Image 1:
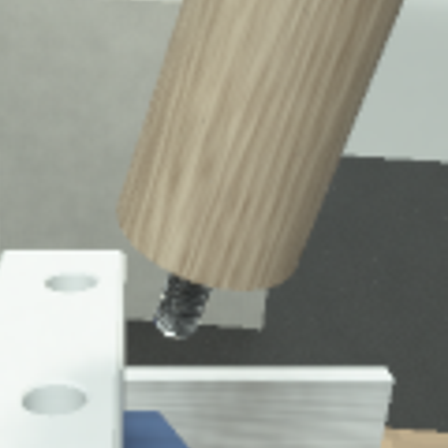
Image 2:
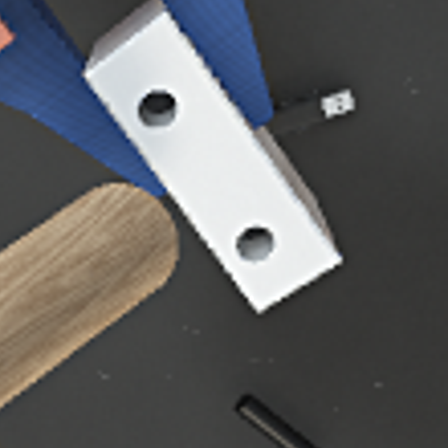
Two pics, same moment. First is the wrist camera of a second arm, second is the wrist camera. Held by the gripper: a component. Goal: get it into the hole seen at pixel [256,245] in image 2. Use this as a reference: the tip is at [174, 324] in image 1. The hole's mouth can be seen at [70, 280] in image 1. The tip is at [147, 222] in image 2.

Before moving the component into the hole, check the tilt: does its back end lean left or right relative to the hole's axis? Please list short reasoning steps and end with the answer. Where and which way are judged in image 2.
Tip at [147, 222]
50 mm back along its center line: [44, 297]
If it were straight, that would be at [142, 314]
The difference has a component of 97.4 px left
At about 6.03 px/mm, that's 97.4 / 6.03 = 16.2 mm
Its back end leans asin(16.2 / 50) = 19° that way, so its tip points right
Answer: Left
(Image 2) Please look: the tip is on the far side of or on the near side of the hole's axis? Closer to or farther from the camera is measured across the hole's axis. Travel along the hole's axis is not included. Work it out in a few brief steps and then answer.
Image 2: tip at [147, 222], hole at [256, 245]
Image 1: tip at [174, 324], hole at [70, 280]
Let g be the gap along the axis, d the offset away from image 2's camera, and s the offset to the right in image 2
s ≈ -21.0 mm
In image 2 it looks -9.8 mm out along the axis: 0.33 g + 0.94 d + 0.13 s = -9.8
In image 1 it looks -6.0 mm out along the axis: 0.92 g + 0.33 d + 0.21 s = -6.0
Solving: g = 1.1 mm, d = -7.9 mm
Answer: Near side
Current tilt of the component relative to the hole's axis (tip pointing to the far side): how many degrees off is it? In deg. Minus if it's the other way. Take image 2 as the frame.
5
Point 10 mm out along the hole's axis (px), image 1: [68, 215]
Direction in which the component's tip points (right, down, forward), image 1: [-0.25, 0.72, 0.65]
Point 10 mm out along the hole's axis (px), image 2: [259, 261]
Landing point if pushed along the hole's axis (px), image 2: [147, 221]
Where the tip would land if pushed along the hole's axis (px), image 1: [174, 331]
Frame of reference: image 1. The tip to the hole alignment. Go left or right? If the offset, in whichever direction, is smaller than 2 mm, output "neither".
Left
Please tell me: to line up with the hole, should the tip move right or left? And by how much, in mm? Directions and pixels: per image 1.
14.3 mm left
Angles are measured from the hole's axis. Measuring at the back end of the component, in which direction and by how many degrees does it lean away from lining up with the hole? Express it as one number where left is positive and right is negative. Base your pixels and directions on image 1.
-14°
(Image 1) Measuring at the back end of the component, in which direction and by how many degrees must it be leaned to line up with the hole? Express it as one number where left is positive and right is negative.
+14°
